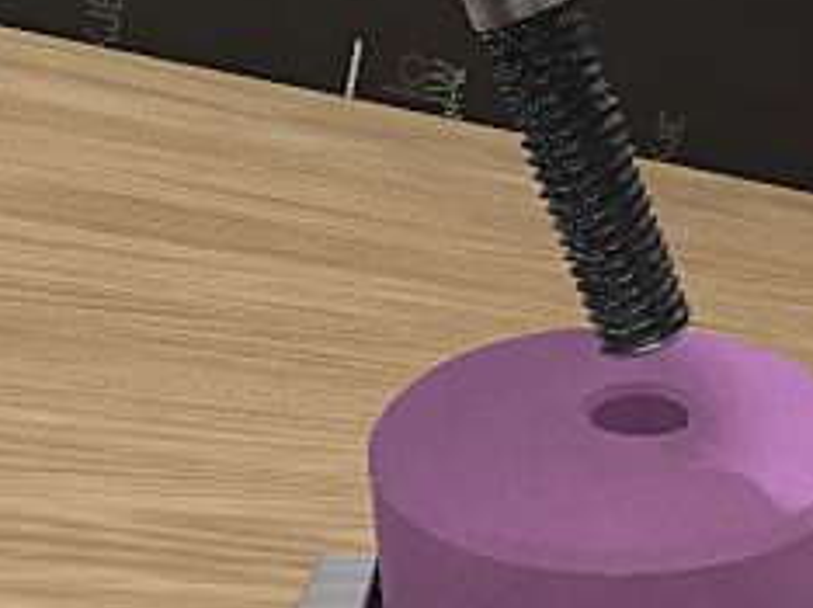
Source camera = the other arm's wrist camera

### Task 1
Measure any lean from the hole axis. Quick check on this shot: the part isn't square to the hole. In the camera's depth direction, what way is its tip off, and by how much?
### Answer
Toward the camera, 4°
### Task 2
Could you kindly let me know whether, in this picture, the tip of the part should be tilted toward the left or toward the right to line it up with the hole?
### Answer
The tip should be tilted toward the left.
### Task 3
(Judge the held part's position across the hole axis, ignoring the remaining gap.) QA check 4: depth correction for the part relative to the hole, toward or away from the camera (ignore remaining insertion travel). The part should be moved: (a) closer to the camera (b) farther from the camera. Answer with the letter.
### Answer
b
